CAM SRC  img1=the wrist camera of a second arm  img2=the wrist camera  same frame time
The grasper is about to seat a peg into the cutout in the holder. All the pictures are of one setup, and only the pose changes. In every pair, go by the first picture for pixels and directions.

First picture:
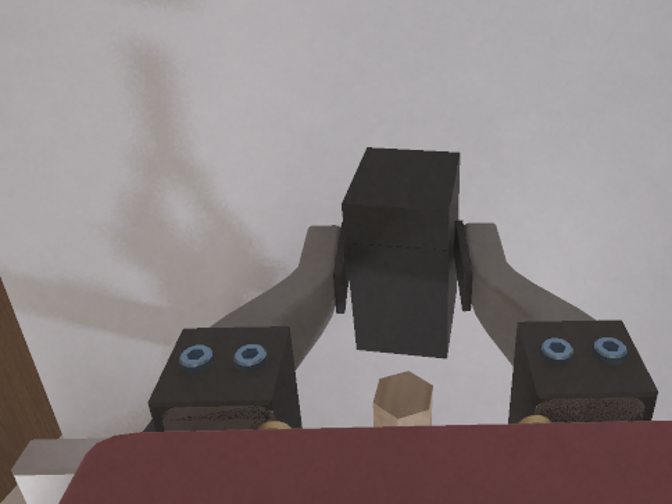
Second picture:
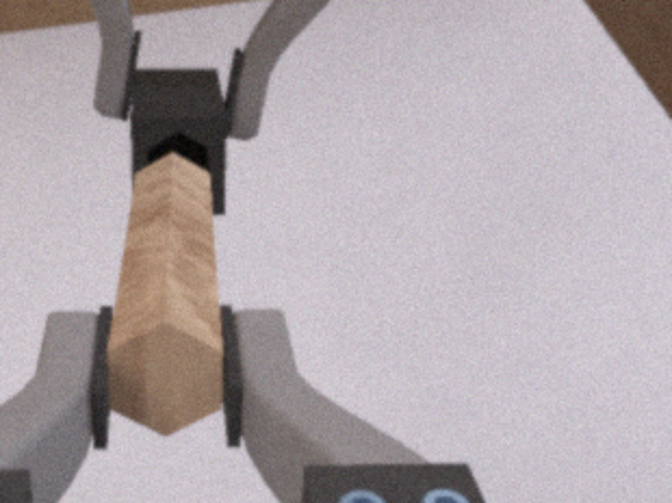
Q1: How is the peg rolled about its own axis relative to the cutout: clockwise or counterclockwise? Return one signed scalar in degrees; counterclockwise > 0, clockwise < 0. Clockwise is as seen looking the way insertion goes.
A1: 0
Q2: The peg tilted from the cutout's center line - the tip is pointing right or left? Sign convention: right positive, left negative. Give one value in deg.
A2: 2
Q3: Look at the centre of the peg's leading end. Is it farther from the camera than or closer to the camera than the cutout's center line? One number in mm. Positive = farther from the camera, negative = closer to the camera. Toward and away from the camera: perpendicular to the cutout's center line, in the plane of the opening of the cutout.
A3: -3.5
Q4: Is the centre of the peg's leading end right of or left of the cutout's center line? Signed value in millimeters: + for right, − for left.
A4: -2.4
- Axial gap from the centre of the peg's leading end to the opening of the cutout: 25.4 mm

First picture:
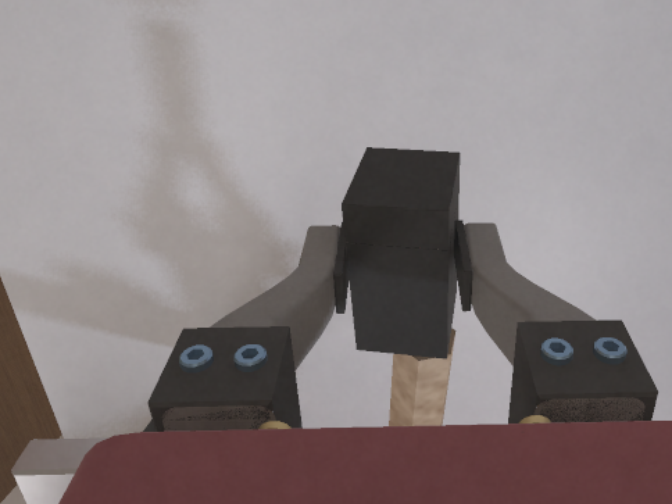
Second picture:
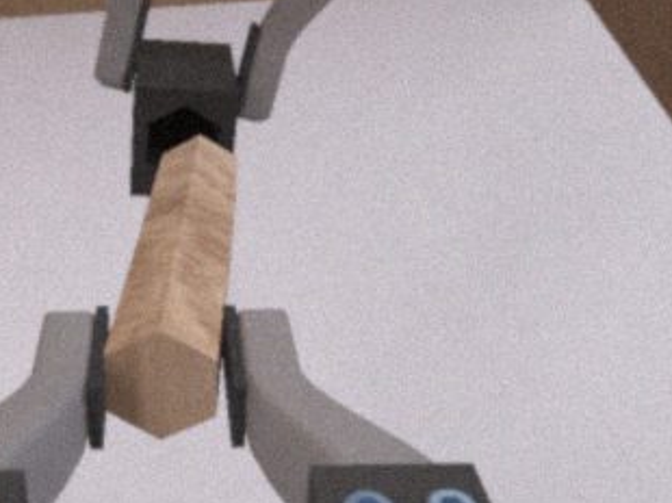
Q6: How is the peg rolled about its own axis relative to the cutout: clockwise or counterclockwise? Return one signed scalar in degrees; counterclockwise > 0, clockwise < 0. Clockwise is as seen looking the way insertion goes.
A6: 3
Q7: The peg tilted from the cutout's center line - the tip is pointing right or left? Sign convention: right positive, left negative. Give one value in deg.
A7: 5
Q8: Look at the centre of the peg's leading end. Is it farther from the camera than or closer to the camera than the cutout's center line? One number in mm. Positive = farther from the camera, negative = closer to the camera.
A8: 2.6
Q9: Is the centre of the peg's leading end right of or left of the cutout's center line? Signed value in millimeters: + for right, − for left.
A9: 4.2
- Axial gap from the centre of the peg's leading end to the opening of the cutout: 9.4 mm

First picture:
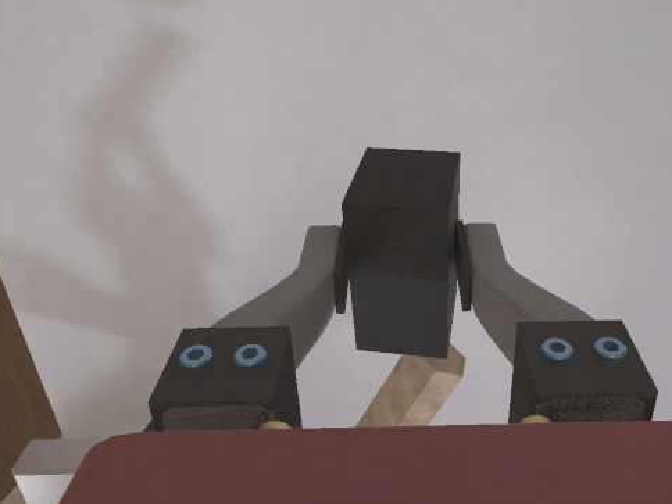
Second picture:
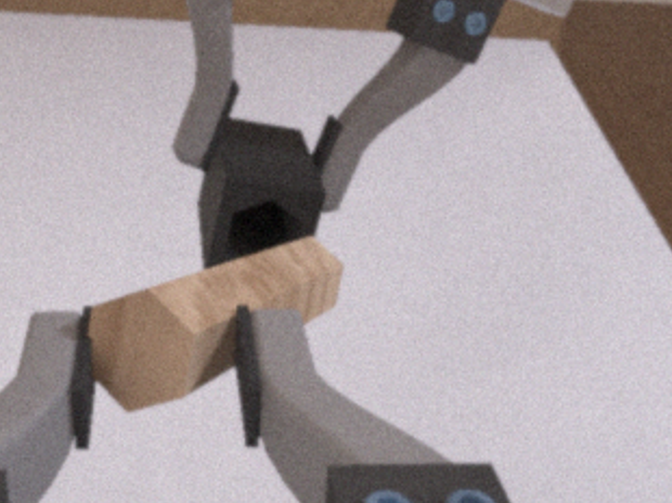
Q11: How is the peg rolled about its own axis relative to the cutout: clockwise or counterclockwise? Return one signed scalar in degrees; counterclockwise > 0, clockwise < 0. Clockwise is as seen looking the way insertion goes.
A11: 4
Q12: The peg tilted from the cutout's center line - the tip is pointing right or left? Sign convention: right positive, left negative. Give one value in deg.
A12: 30
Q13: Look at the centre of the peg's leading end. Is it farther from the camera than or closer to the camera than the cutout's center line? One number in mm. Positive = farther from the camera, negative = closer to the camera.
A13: 0.6
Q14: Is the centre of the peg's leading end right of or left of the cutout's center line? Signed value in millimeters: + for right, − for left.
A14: 8.1
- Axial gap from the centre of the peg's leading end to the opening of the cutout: 13.7 mm

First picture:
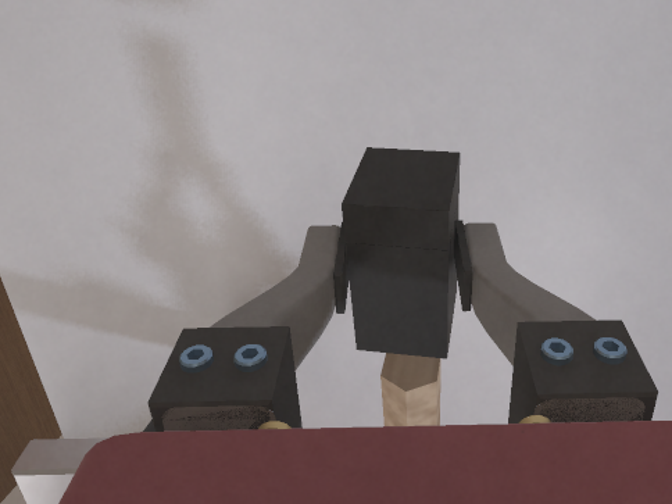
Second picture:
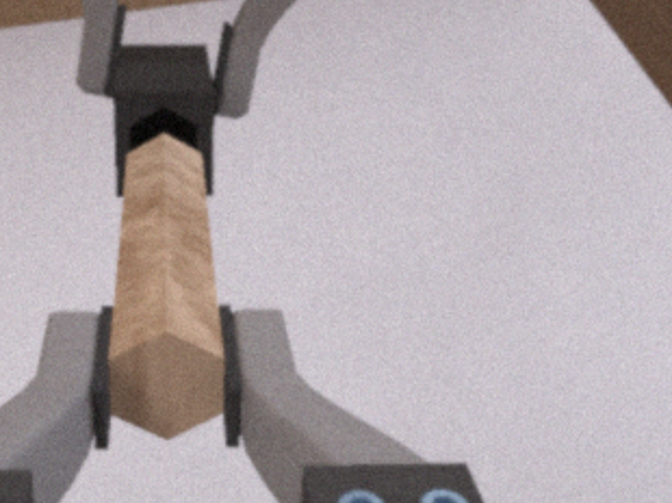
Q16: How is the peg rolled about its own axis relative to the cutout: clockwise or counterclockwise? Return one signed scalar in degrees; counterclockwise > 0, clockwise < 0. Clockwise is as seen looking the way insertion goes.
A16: 0
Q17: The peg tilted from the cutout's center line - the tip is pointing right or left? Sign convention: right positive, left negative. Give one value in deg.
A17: 0
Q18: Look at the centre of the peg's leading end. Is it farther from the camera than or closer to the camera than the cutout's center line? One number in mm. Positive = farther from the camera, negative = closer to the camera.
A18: 0.0
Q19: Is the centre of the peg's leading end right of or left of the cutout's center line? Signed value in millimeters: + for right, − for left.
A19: 0.0
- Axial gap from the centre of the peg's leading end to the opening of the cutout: 18.1 mm

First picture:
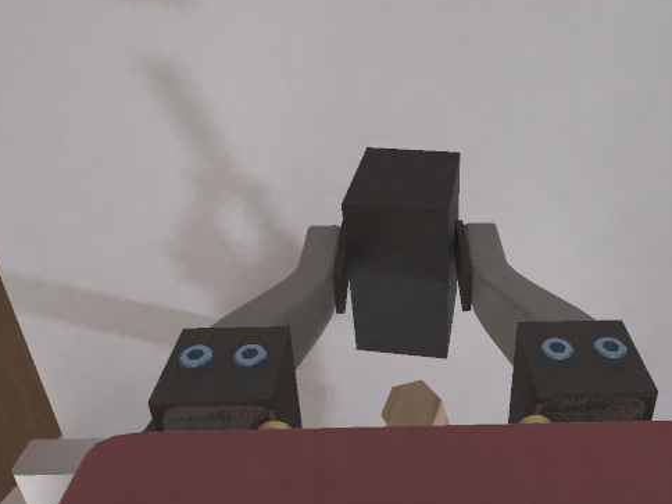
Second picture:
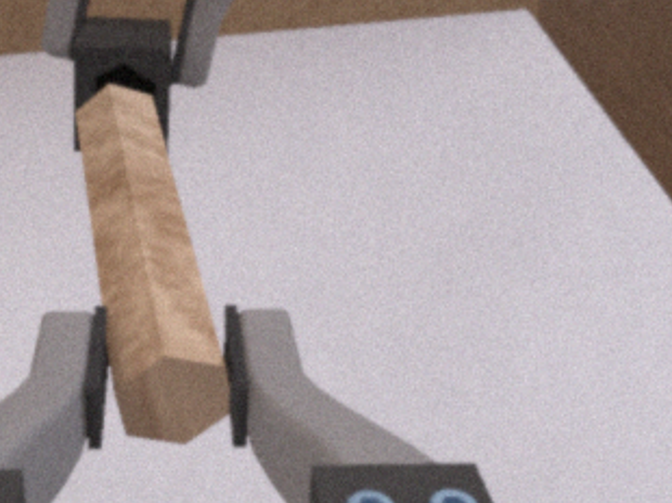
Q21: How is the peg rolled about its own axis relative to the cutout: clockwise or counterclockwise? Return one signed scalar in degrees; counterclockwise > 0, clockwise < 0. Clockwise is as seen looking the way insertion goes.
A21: 13
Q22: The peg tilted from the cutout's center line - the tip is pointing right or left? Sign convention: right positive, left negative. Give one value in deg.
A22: -10
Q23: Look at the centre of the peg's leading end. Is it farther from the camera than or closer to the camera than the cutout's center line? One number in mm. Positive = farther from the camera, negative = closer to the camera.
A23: -3.3
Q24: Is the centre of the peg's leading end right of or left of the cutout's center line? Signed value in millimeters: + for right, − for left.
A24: -0.4
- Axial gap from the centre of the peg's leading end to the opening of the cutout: 31.8 mm
